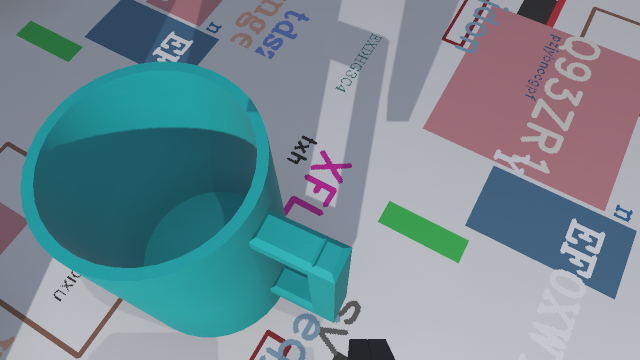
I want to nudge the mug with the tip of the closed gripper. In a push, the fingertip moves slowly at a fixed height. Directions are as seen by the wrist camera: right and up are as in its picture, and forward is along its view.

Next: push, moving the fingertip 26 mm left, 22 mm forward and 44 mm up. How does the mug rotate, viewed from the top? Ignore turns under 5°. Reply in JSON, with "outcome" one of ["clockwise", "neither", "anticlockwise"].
{"outcome": "anticlockwise"}
